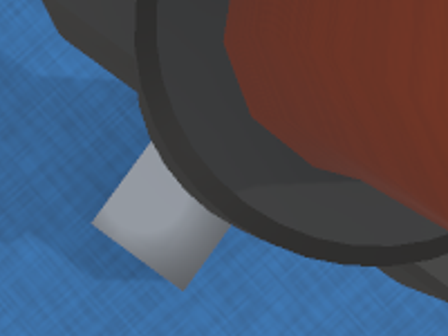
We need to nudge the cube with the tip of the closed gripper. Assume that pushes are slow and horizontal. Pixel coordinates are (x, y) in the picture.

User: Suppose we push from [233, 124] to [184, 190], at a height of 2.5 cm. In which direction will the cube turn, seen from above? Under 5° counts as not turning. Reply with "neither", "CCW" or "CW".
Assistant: neither
